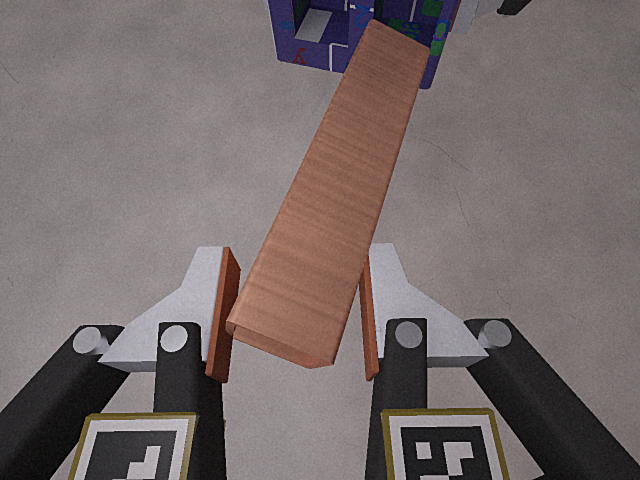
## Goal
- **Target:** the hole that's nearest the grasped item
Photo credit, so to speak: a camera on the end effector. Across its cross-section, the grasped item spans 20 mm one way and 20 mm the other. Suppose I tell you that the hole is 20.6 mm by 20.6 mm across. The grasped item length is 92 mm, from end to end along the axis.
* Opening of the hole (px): (402, 29)
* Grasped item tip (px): (386, 62)
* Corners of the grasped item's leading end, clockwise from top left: (370, 17), (432, 49), (399, 100), (347, 73)
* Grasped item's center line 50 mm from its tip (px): (338, 183)
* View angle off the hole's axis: 34 deg
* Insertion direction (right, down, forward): [0.30, -0.88, 0.37]
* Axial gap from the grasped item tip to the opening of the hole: 14.7 mm
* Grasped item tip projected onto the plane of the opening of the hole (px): (396, 32)

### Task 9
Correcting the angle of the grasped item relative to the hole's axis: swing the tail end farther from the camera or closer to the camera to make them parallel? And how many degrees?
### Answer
Farther, 5 deg

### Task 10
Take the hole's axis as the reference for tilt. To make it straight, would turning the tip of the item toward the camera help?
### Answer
Yes

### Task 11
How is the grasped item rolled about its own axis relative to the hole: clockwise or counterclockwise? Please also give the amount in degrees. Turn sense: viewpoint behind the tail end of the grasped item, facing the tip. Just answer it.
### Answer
Clockwise, 16 deg

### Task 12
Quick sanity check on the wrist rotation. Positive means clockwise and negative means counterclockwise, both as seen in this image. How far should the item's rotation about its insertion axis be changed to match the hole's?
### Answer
-16°

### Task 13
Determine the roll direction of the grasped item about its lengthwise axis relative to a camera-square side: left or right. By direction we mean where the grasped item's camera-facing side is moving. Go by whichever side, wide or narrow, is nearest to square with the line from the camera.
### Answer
Right

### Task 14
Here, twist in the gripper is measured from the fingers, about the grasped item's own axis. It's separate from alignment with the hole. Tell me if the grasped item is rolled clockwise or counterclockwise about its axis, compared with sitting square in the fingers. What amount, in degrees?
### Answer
Clockwise, 17 deg

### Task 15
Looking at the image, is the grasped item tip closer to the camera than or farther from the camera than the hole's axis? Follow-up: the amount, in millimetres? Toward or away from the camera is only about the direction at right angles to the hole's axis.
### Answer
Farther, 1.6 mm

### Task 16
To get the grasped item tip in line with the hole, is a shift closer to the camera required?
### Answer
Yes
